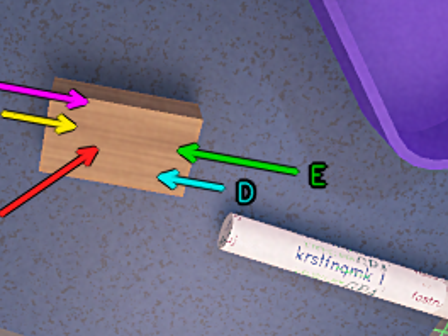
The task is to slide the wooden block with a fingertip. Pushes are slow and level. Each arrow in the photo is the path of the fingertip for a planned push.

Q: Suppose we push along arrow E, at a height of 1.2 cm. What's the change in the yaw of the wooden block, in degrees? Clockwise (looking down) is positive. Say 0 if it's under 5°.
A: 0
